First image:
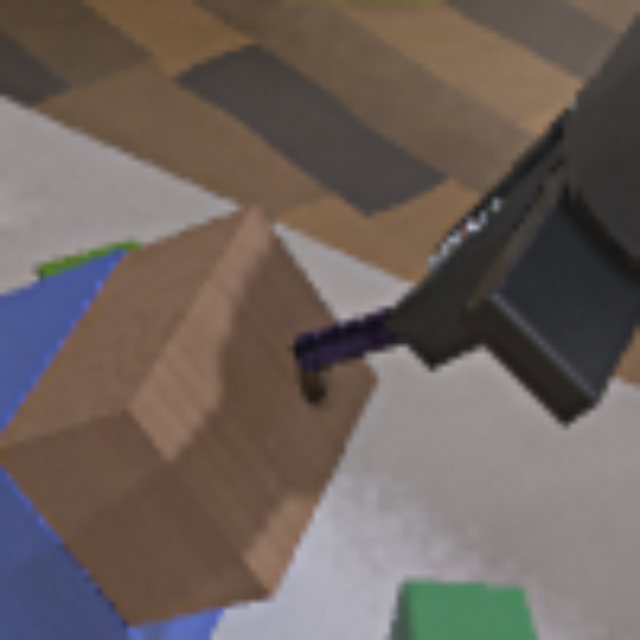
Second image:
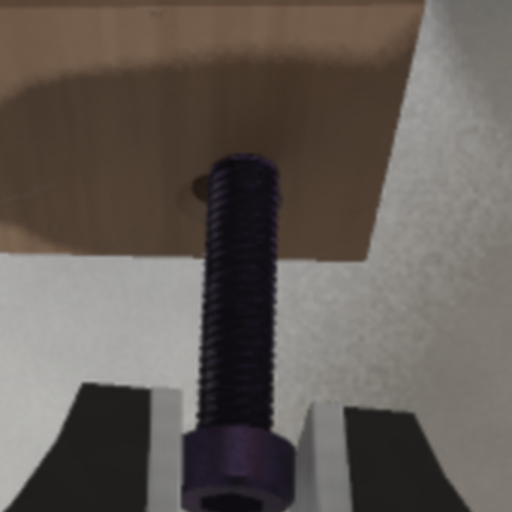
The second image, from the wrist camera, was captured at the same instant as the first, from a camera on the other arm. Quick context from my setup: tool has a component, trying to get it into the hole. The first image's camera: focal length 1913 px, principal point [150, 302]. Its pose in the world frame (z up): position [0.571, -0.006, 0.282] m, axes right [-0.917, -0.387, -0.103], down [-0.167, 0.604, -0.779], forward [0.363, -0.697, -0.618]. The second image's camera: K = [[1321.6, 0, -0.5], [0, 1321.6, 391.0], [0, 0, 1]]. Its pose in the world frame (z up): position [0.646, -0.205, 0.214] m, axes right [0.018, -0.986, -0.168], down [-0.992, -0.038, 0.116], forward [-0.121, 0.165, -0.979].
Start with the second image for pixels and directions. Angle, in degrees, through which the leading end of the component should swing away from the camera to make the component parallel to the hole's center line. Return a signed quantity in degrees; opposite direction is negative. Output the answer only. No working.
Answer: 0

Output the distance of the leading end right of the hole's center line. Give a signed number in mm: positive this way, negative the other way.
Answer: +1

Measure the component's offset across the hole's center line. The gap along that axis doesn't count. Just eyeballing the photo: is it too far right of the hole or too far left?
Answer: It's too far right.

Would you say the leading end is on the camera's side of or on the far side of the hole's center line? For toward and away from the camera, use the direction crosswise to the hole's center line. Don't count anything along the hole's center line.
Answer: Camera's side
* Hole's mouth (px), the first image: [317, 382]
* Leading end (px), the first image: [304, 354]
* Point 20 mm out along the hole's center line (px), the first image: [429, 349]
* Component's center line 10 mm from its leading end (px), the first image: [358, 337]
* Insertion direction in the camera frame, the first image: [-0.73, 0.26, 0.63]
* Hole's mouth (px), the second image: [229, 200]
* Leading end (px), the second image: [243, 172]
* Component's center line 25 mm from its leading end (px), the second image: [233, 448]
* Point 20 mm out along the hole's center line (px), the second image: [220, 410]
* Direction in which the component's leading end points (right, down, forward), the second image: [0.11, -0.91, 0.40]
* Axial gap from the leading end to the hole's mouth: 0 mm
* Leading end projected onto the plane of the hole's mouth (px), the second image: [243, 170]
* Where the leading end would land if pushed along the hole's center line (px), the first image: [303, 354]
